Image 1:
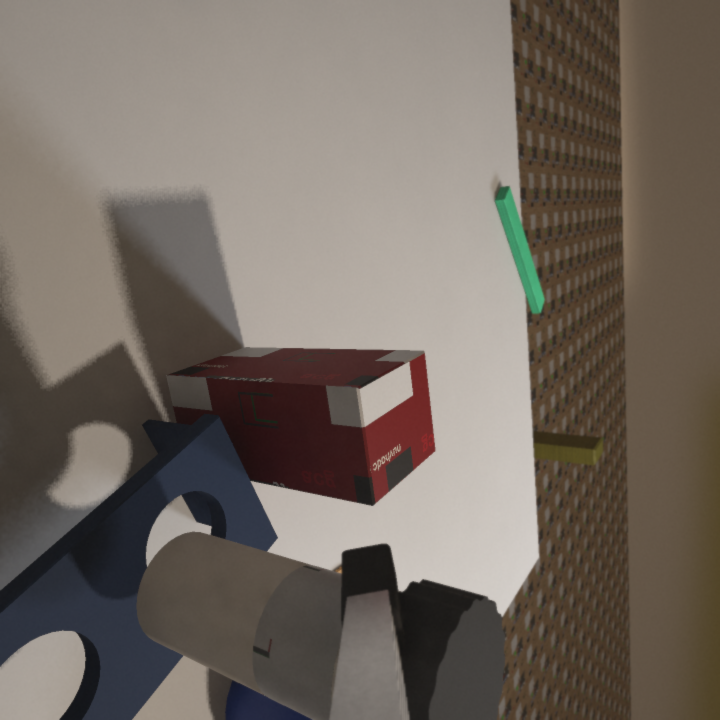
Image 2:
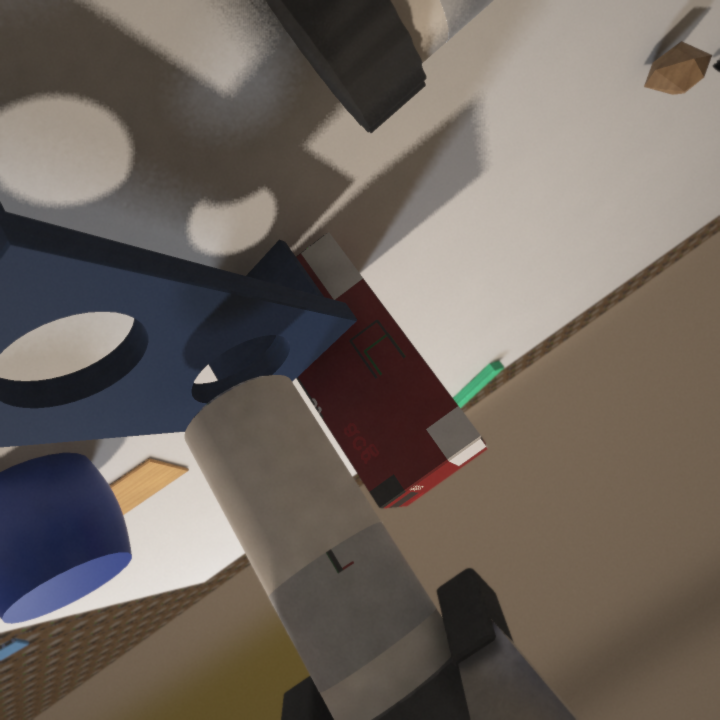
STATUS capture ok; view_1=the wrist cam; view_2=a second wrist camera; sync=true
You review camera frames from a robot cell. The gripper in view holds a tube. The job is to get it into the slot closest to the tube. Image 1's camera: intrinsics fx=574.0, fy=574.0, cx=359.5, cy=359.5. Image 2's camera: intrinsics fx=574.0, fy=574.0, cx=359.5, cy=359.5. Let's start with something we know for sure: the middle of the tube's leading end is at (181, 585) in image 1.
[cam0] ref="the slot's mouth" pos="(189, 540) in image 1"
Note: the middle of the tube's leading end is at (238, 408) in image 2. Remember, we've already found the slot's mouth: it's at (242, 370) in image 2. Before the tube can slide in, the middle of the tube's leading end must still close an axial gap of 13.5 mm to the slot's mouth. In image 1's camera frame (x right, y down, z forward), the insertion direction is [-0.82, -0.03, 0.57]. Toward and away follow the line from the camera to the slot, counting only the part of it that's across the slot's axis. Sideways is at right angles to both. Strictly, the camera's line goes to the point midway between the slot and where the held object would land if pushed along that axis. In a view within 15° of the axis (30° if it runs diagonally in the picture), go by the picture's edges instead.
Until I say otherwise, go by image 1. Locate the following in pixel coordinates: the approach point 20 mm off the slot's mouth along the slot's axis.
(239, 556)
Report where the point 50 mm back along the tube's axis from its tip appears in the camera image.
(343, 648)
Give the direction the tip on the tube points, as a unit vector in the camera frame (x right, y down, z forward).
[-0.82, -0.03, 0.57]
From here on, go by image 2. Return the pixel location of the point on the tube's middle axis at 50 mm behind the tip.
(359, 614)
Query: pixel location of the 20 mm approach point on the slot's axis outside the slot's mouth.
(281, 434)
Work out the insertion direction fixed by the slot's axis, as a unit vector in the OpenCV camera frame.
[-0.54, -0.77, 0.33]
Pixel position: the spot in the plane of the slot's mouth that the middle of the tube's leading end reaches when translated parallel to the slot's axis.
(211, 361)
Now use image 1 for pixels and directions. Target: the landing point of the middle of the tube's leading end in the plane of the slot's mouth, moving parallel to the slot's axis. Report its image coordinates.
(148, 572)
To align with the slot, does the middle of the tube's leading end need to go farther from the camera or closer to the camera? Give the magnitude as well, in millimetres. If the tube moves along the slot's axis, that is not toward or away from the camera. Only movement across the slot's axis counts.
farther, 8.9 mm
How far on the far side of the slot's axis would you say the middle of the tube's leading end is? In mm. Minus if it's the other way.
-8.9
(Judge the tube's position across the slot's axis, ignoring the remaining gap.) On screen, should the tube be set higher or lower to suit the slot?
higher
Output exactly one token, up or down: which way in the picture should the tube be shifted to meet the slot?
up
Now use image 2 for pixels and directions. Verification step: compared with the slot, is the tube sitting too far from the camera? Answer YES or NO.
NO
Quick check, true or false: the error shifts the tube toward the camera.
True
